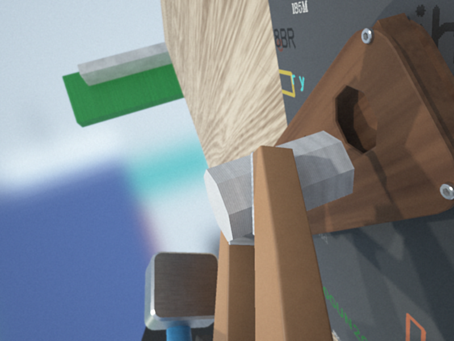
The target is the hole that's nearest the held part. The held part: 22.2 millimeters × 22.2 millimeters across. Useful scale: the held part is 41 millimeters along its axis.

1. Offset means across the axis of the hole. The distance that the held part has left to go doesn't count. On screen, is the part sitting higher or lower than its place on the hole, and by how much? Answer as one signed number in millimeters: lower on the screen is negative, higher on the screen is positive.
-12.0 mm

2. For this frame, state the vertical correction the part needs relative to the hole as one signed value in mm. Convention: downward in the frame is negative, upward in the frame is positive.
+12.0 mm

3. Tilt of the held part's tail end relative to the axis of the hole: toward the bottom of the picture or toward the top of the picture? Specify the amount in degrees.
0°

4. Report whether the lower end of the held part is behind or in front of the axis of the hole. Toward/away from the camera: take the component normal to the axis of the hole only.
in front

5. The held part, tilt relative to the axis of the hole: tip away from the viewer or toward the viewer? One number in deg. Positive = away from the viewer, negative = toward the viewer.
4

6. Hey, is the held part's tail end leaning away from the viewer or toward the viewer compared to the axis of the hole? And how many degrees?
toward, 4°

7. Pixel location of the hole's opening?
(352, 121)

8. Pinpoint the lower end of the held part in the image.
(331, 165)

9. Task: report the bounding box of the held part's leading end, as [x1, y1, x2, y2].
[312, 132, 354, 197]

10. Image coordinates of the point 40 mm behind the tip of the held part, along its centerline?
(221, 204)

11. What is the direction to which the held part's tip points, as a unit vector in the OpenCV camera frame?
[0.92, -0.31, 0.24]

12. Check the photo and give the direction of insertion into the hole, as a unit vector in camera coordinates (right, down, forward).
[0.93, -0.32, 0.17]

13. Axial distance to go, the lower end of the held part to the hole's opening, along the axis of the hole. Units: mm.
15.6 mm

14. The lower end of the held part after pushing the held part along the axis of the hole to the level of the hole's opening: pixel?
(371, 150)

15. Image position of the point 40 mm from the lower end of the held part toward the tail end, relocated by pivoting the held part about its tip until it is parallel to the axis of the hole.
(219, 204)
